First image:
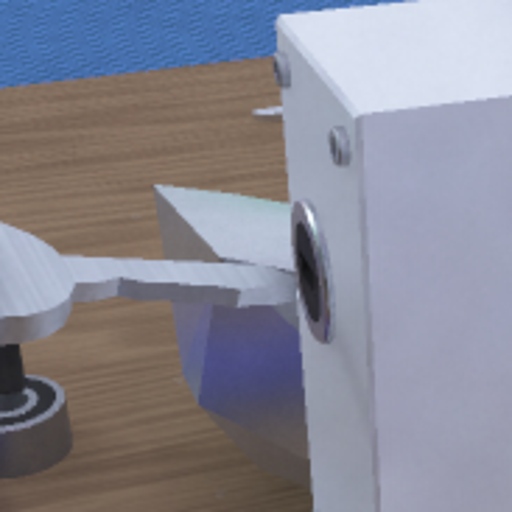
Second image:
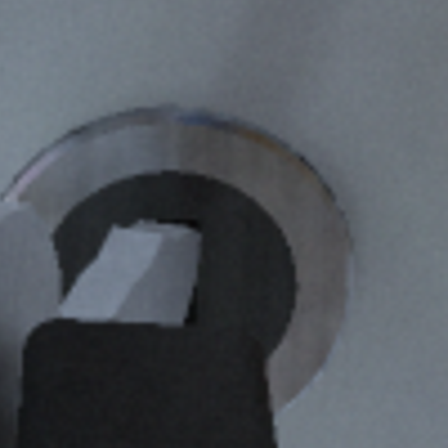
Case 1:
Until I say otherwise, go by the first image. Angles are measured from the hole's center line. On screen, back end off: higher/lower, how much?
Higher, 10°
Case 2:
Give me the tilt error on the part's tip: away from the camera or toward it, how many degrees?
Away from the camera, 16°
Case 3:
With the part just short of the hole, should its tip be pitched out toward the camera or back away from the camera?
Out toward the camera
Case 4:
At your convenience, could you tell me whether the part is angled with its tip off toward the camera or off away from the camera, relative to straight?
Away
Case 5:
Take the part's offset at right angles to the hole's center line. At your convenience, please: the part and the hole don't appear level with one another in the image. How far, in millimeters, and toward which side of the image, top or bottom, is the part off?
Toward the bottom, 2 mm
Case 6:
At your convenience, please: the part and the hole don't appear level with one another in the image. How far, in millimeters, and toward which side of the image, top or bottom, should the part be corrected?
Toward the top, 2 mm
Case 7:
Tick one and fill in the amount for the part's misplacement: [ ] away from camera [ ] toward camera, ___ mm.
Toward camera, 3 mm
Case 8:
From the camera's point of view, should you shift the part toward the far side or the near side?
The far side
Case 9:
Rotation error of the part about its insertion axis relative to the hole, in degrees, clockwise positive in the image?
+4
